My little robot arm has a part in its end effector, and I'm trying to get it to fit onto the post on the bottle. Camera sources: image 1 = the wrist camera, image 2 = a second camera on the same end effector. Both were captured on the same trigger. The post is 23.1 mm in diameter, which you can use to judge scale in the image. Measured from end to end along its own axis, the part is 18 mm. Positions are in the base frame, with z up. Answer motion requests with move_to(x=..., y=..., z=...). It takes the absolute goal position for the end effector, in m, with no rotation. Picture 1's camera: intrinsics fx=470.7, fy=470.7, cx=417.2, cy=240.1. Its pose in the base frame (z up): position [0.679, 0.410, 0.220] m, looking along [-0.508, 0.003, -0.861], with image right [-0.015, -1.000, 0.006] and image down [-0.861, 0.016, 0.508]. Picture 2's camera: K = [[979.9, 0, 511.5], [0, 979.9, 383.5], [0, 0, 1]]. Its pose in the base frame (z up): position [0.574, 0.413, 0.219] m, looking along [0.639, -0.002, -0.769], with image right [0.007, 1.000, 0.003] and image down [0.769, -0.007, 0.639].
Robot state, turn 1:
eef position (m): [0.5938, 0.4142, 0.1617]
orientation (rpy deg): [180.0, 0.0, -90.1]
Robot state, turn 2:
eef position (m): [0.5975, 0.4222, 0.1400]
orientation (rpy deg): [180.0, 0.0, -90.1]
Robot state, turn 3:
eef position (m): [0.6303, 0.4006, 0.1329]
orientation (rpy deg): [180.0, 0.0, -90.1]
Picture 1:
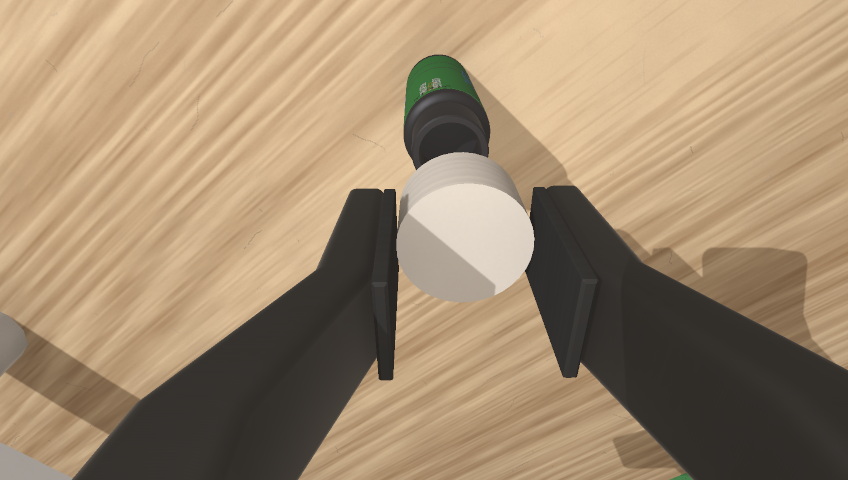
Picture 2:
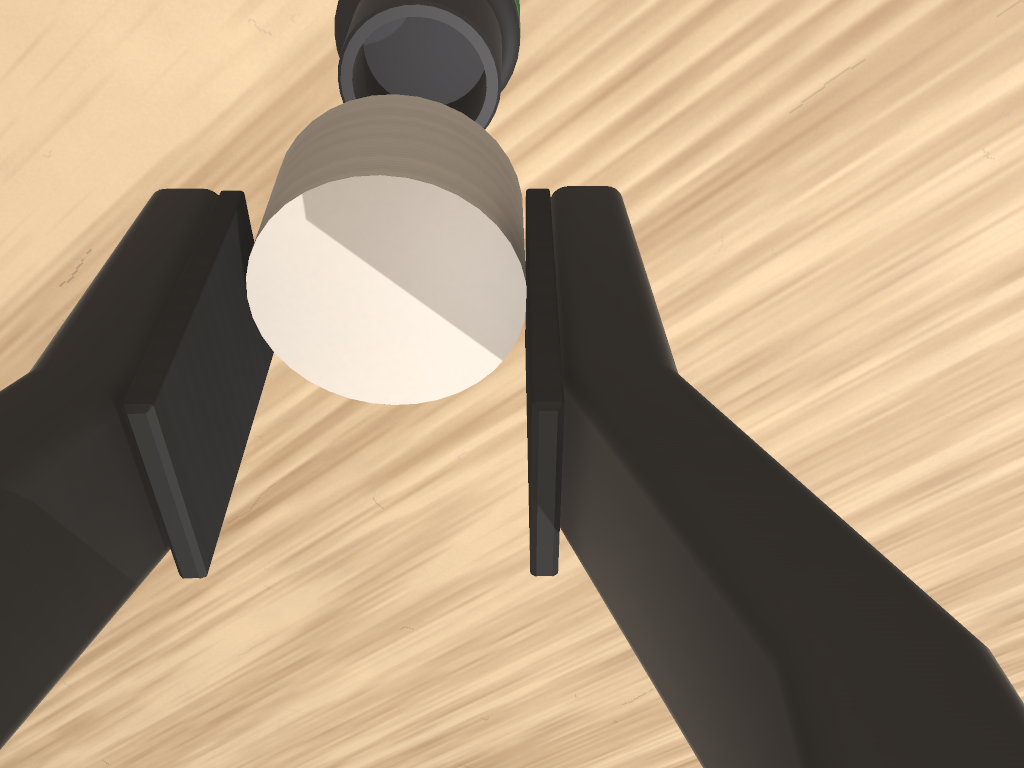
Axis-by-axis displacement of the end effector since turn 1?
[0.0365, -0.0136, -0.0288]

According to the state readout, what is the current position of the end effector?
[0.6303, 0.4006, 0.1329]

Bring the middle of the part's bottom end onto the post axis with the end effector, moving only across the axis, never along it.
move_to(x=0.6306, y=0.4002, z=0.1329)

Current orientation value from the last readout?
[180.0, 0.0, -90.1]

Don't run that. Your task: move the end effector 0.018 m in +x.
move_to(x=0.6483, y=0.4006, z=0.1329)
